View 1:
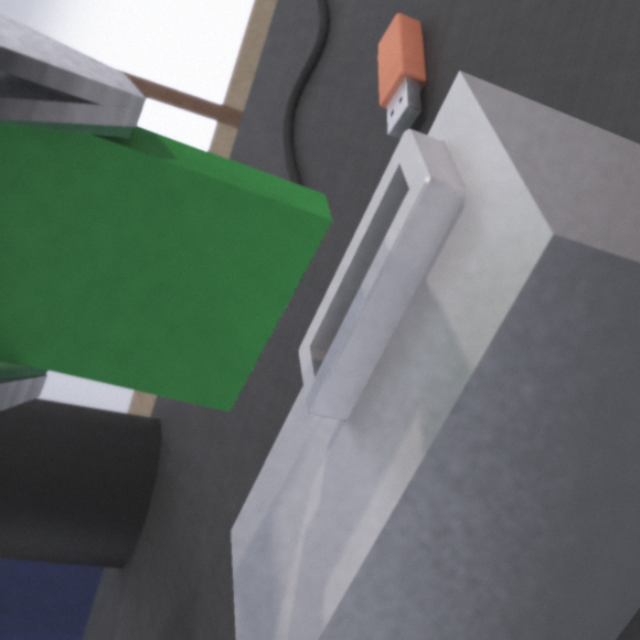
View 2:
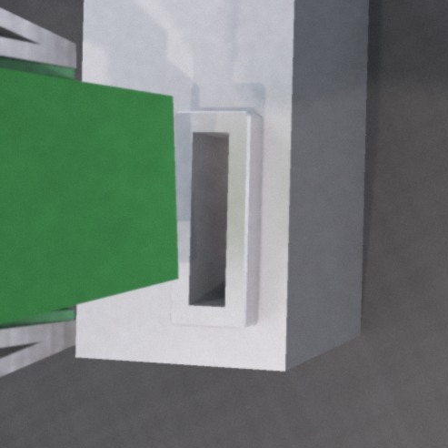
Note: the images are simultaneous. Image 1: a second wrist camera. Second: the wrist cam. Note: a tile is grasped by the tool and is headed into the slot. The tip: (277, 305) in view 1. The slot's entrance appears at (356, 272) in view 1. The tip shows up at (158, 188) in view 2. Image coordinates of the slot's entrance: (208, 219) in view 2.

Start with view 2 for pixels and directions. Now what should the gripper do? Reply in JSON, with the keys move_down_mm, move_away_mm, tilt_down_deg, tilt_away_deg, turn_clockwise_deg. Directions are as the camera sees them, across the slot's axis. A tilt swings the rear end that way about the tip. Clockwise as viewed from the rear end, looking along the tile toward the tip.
{"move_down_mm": 5.1, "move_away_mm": -4.3, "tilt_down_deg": -3, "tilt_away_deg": 0, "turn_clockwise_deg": 1}
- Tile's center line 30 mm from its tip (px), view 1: (16, 228)
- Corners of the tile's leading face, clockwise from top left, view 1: (326, 195), (333, 220), (230, 412), (228, 381)
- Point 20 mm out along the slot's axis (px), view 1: (202, 230)
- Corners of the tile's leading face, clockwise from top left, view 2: (138, 97), (173, 96), (179, 278), (144, 278)
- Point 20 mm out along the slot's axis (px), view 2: (142, 220)
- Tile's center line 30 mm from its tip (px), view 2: (28, 193)
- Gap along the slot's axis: 9 mm
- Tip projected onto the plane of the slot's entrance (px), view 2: (187, 189)
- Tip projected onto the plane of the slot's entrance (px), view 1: (345, 322)
